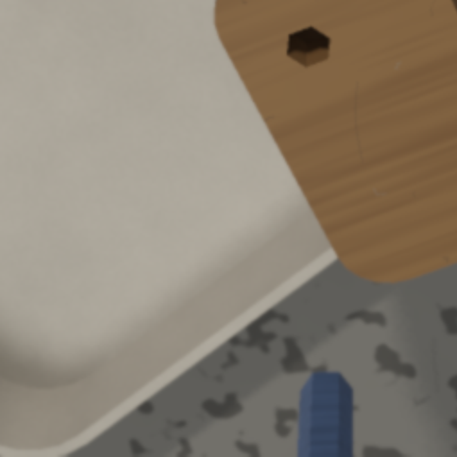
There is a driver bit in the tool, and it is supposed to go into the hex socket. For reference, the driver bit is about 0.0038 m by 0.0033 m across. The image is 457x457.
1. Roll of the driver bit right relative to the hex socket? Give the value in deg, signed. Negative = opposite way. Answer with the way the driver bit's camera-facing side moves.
22
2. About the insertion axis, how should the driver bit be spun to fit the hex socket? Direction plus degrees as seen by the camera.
CCW 22°
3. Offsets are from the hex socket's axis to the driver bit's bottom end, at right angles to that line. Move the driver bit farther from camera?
No
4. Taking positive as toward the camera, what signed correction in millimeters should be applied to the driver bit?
+1.9 mm
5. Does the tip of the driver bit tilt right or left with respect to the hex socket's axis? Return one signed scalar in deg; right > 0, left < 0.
0
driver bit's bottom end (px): [326, 388]
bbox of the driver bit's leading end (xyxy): [301, 369, 351, 406]
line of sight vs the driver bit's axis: 41 deg
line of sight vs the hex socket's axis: 31 deg
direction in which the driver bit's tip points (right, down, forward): [-0.06, -0.42, 0.91]
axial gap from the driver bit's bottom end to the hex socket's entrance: 44.9 mm
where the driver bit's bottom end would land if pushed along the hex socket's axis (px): [331, 63]
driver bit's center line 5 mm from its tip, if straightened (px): [325, 438]
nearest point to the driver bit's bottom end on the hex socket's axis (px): [295, 367]
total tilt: 2 deg
